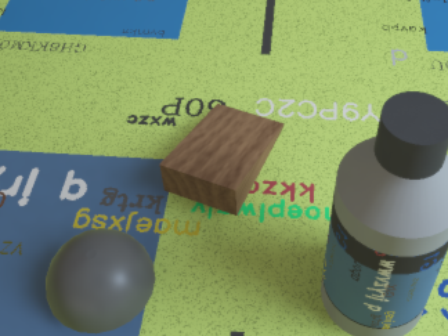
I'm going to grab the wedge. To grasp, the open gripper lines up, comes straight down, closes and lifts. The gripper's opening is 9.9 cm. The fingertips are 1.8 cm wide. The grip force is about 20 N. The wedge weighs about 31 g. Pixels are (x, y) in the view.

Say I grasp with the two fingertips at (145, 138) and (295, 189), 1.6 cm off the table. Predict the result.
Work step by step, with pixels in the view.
Way in: clear.
The fingers overlap it by 0.6 cm from their tips.
Width at the pads: 4.7 cm
Once gripped, the pads press on it head-on.
Weight: about 31 g
Center of mass: (219, 159), 0.8 cm horizontally from the middle of where it's gripped
The pads can hold that.
Answer: It's held firmly, and lifts cleanly.
